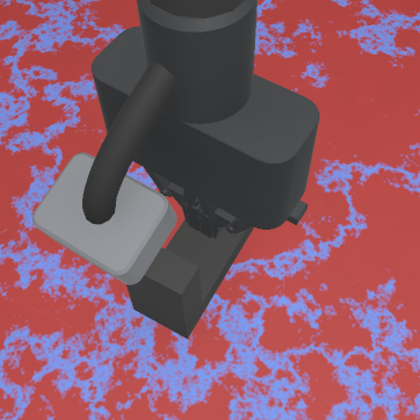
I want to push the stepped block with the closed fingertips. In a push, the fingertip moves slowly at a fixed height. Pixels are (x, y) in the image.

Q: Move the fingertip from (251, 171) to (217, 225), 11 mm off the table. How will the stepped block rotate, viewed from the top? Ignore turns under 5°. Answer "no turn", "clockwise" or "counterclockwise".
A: no turn
